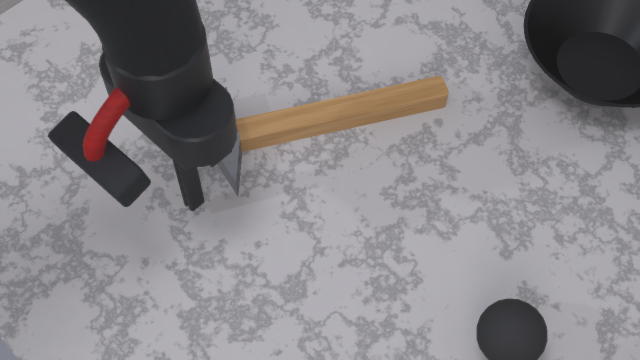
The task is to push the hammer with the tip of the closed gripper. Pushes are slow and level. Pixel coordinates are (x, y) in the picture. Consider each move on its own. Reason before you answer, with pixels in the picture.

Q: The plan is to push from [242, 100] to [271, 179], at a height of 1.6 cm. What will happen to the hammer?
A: Center of mass: [236, 131]
Looking along the push, its line passes 1.3 cm left of the center of mass.
Pushing on the left turns it clockwise.
Answer: It slides, and turns clockwise by about 60° (seen from above).

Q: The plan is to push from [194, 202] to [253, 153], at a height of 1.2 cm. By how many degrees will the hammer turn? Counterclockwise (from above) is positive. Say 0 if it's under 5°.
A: Center of mass: [236, 131]
Looking along the push, its line passes 2.6 cm right of the center of mass.
Pushing on the right turns it counterclockwise.
Answer: 35

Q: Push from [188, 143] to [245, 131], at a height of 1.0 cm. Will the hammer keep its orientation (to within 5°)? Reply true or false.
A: Center of mass: [236, 131]
The line of the push goes through the center of mass.
That leaves almost no lever to turn it.
Answer: true

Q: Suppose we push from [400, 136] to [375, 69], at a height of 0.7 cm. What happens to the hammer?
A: Center of mass: [236, 131]
Looking along the push, its line passes 13.5 cm right of the center of mass.
Pushing on the right turns it counterclockwise.
Answer: It slides, and turns counterclockwise by about 20° (seen from above).

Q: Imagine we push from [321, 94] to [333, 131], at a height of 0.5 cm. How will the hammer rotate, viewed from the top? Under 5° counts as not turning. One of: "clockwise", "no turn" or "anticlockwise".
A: Center of mass: [236, 131]
Looking along the push, its line passes 8.1 cm left of the center of mass.
Pushing on the left turns it clockwise.
Answer: clockwise
